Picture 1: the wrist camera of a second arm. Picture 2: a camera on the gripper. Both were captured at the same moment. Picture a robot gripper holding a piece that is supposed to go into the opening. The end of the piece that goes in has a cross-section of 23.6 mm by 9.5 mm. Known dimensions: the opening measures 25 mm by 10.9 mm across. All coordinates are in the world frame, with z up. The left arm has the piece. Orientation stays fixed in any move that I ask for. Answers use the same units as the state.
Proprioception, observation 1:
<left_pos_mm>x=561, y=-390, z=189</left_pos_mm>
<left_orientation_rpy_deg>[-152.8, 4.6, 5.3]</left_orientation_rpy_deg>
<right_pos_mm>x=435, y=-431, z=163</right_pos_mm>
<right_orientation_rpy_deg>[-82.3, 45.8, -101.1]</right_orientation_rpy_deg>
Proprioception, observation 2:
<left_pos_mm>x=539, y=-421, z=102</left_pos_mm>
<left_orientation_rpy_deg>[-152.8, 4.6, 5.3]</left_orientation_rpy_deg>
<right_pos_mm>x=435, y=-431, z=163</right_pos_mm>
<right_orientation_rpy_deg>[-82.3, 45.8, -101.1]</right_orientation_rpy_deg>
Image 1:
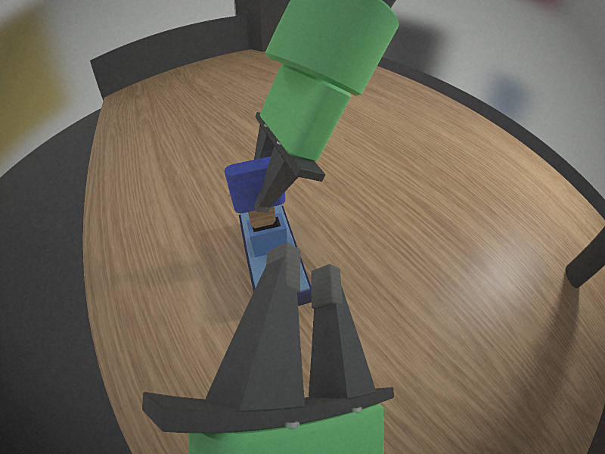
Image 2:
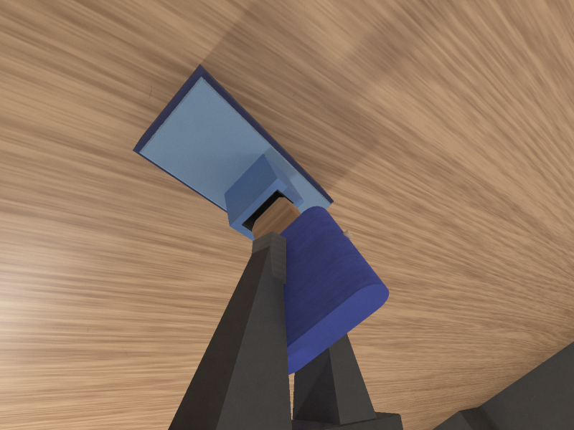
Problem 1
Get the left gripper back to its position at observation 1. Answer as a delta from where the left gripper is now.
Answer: x=22, y=31, z=87

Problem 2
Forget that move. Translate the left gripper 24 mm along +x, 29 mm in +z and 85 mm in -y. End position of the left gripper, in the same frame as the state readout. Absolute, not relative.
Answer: x=563, y=-506, z=131
